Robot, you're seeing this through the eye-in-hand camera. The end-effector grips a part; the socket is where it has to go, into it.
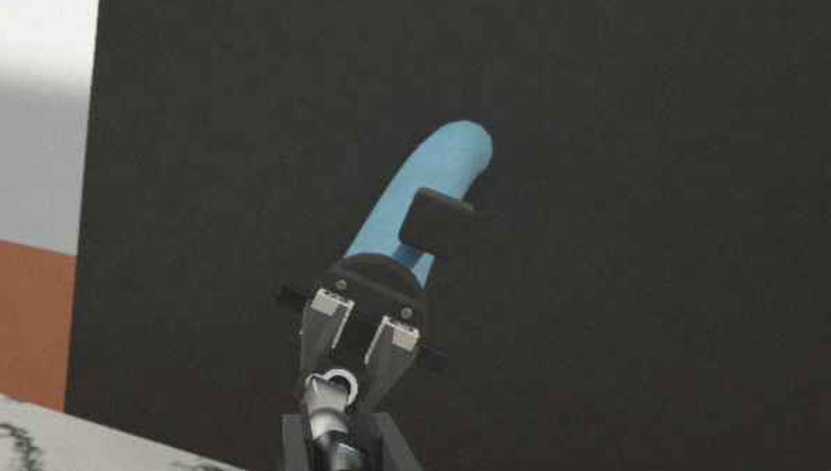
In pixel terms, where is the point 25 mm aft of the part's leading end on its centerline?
(322, 409)
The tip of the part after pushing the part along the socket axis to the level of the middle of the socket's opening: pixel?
(315, 383)
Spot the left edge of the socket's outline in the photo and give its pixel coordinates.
(326, 388)
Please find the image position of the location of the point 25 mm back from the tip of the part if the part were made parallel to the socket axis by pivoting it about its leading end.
(315, 379)
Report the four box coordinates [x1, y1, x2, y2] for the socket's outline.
[326, 376, 350, 400]
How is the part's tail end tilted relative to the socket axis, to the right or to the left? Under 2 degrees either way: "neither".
Right
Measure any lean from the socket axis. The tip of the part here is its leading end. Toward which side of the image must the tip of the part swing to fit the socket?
Right
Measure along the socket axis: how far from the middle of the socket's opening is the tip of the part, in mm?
Unclear when looking along the axis: roughly 0 to 15 mm. A side view would help.
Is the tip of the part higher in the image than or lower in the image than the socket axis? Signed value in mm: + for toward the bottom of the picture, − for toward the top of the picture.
-1.4
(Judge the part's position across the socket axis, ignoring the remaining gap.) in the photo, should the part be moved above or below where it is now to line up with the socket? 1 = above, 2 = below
2
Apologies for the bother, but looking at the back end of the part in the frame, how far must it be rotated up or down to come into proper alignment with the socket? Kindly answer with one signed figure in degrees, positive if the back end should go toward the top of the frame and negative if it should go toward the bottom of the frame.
+18°
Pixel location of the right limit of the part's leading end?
(323, 382)
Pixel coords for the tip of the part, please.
(315, 382)
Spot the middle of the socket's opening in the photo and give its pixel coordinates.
(338, 388)
